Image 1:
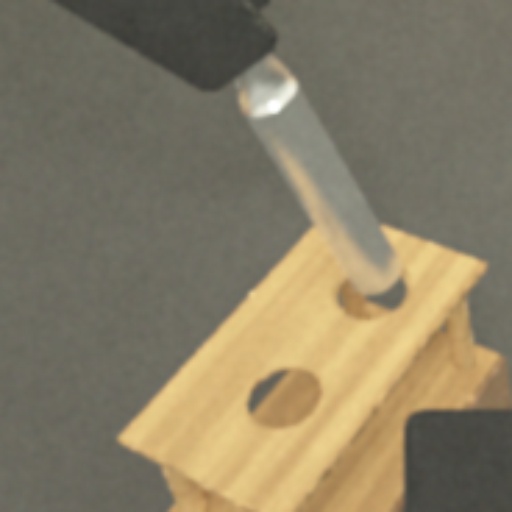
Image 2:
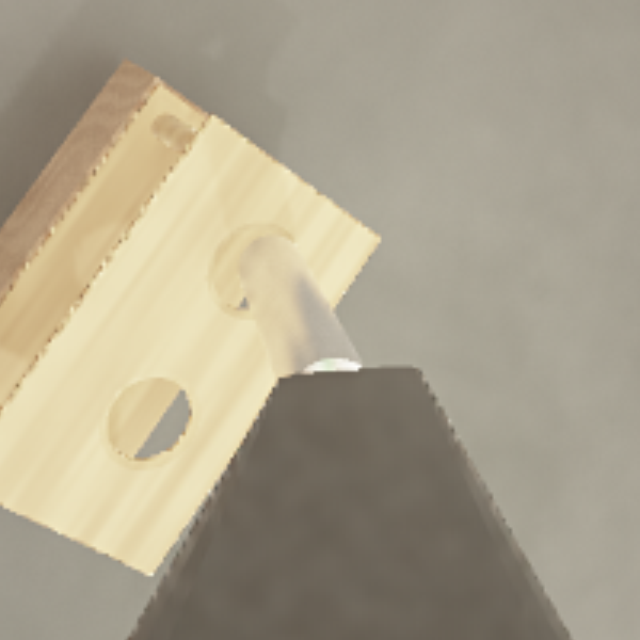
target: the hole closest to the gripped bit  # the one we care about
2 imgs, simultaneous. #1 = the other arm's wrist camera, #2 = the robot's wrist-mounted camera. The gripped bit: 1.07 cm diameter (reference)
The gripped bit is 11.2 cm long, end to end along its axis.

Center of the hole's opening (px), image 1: (371, 289)
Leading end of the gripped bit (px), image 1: (378, 277)
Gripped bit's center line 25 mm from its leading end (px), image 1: (326, 190)
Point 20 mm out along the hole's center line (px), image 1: (355, 216)
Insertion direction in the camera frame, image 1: [0.13, 0.77, 0.62]
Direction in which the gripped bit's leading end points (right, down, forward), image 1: [0.37, 0.72, 0.59]
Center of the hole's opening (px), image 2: (255, 271)
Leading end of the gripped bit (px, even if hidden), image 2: (269, 265)
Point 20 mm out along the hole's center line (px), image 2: (306, 314)
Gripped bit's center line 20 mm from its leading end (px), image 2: (290, 310)
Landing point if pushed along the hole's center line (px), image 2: (265, 261)
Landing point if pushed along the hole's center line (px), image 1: (380, 283)

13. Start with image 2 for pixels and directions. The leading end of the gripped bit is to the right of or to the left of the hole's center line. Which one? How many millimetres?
Right, 2 mm

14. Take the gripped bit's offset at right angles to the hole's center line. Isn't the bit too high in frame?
Yes

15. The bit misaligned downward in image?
No

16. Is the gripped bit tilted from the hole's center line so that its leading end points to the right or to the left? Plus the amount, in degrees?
Right, 14 deg

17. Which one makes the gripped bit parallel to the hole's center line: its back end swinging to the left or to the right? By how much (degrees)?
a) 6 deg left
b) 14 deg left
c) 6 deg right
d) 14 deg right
d
